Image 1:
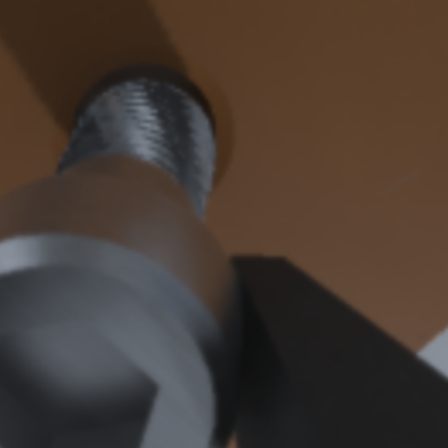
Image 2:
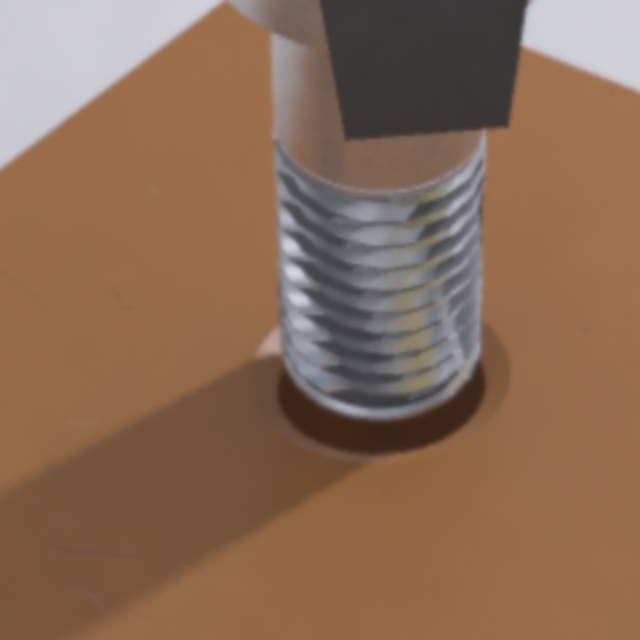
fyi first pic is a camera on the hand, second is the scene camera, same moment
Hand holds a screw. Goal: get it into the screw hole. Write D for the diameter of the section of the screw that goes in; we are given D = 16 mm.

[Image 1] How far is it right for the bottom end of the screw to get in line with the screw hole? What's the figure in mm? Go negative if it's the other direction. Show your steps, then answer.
Tip at (145, 145), screw hole at (143, 139)
Gap along the axis ≈ 2.7 mm
Pushed straight in, it lands at (143, 139)
Its miss has a component of 0.1 px right
Scale that way ≈ 8.77 px/mm
Offset = 0.1 / 8.77 = 0.0 mm
So: 0.0
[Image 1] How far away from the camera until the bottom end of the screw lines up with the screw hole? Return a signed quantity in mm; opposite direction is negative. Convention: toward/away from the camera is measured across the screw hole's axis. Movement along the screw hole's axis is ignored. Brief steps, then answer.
Image 1: tip at (145, 145), screw hole at (143, 139)
Image 2: tip at (379, 348), screw hole at (381, 374)
Let g be the gap along the axis, d the offset away from image 1's camera, and s the offset to the right in image 1
s ≈ 0.0 mm
In image 1 it looks 0.8 mm out along the axis: 0.3 g + 0.96 d = 0.8
In image 2 it looks 2.0 mm out along the axis: 0.75 g + 0.21 d + 0.62 s = 2.0
Solving: g = 2.7 mm, d = 0.0 mm
So: 0.0
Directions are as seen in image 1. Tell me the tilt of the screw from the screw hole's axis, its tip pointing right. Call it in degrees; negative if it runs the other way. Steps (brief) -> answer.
Tip at (145, 145)
50 mm back along its center line: (81, 346)
If it were straight, that would be at (188, 338)
The difference has a component of 106.9 px left
At about 12.93 px/mm, that's 106.9 / 12.93 = 8.3 mm
Its back end leans asin(8.3 / 50) = 10° that way, so its tip points right
So: 10
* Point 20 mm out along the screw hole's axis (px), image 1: (156, 196)
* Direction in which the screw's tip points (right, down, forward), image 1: [0.16, -0.44, 0.89]
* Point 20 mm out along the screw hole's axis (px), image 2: (370, 176)
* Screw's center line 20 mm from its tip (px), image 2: (380, 177)
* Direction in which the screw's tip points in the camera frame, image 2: [-0.09, 0.65, 0.76]
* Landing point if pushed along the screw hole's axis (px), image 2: (381, 374)
